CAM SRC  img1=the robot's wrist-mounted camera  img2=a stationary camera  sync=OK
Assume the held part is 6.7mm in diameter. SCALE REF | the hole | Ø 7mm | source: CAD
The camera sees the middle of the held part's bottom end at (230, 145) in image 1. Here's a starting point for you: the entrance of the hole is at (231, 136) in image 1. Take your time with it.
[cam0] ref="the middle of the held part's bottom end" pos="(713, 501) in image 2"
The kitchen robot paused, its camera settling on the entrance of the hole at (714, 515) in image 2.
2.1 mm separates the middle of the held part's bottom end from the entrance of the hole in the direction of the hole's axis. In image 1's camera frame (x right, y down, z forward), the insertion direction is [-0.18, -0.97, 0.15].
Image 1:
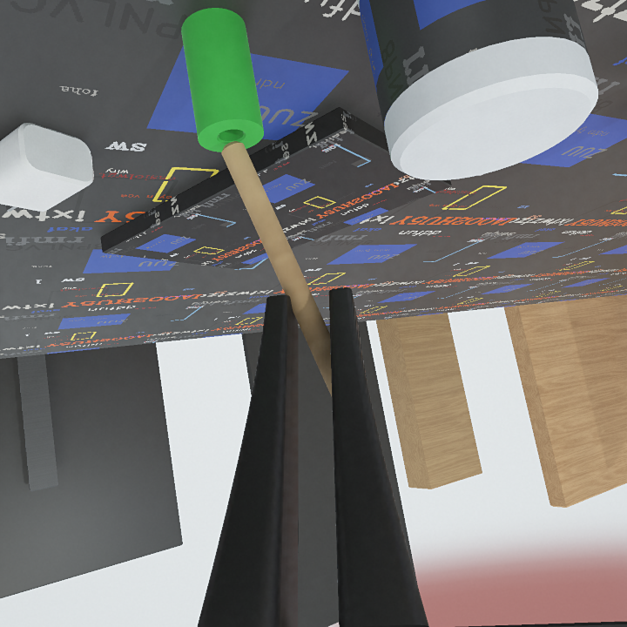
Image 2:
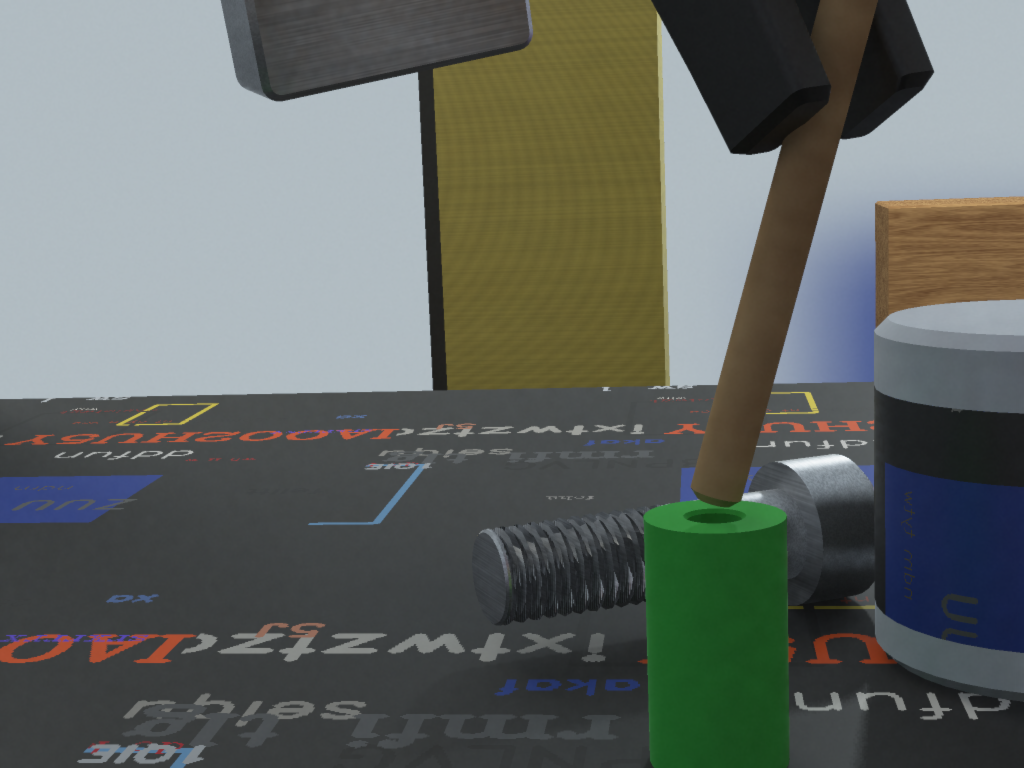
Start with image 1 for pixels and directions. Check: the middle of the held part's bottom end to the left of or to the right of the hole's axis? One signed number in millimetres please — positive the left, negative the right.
0.5
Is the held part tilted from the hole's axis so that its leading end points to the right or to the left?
Left
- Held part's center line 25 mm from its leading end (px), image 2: (765, 311)
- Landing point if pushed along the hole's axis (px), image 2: (714, 517)
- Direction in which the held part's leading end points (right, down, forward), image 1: [-0.41, -0.91, 0.03]
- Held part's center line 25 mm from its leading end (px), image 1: (268, 227)
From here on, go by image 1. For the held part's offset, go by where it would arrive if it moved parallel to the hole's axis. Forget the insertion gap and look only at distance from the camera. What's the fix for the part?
Move it toward the camera.
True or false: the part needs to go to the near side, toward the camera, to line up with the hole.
True
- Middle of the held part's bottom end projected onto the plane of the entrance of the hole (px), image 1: (229, 138)
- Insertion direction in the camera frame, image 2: [0.04, 0.99, 0.15]
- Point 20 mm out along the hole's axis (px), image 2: (711, 361)
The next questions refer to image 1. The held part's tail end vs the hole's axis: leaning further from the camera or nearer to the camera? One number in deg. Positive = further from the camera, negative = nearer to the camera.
6
